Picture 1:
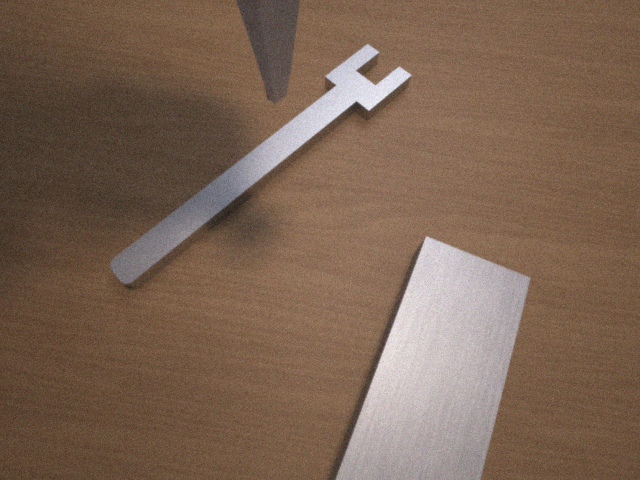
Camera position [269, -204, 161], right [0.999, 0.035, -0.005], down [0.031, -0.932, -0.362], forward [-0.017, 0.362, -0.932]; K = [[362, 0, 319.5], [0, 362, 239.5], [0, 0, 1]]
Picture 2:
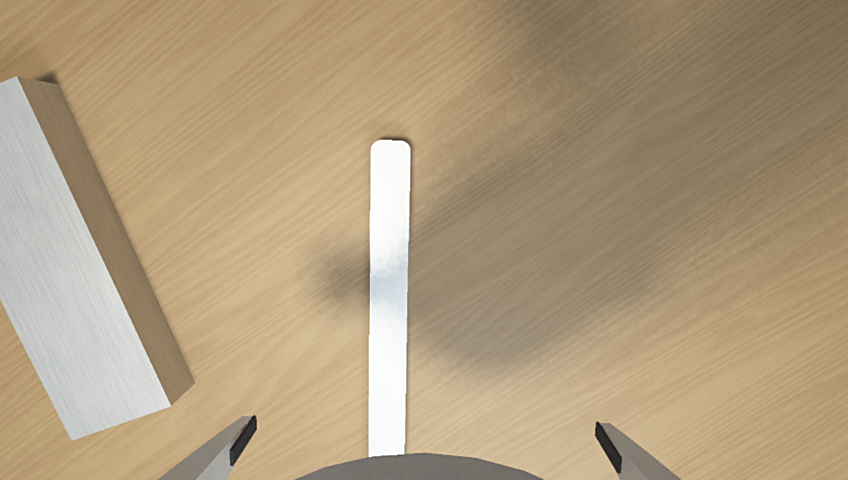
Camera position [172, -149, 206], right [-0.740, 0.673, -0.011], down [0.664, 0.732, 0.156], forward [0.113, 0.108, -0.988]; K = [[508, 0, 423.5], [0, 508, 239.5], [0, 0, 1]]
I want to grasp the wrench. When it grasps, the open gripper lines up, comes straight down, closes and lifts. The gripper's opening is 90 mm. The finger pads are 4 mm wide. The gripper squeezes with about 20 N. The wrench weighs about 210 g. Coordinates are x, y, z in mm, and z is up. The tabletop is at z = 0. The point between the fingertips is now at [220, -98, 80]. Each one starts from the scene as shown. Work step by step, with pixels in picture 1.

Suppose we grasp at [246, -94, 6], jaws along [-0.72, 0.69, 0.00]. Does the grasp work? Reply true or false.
Open fingertips: [227, 97] and [345, 204]
Their height above the table: 6 mm
Way in: clear.
The fingers overlap it by 3 mm from their tips.
Width at the pads: 14 mm
Once gripped, the pads press on it head-on.
Weight: about 210 g
Center of mass: [282, 149], 0 mm horizontally from the middle of where it's gripped
The pads can hold that.
Answer: true

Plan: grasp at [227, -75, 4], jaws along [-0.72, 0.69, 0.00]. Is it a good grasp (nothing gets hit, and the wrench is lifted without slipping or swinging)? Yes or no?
Open fingertips: [198, 73] and [308, 171]
Their height above the table: 4 mm
Way in: clear.
The fingers overlap it by 4 mm from their tips.
Width at the pads: 14 mm
Once gripped, the pads press on it head-on.
Weight: about 210 g
Center of mass: [282, 149], 0 mm horizontally from the middle of where it's gripped
The pads can hold that.
Answer: Yes

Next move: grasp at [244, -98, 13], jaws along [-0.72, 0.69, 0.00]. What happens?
Open fingertips: [218, 94] and [342, 205]
Their height above the table: 13 mm
Way in: clear.
Between the pads: nothing. They close 4 mm short of it.
Answer: The fingers miss it, and close on air.
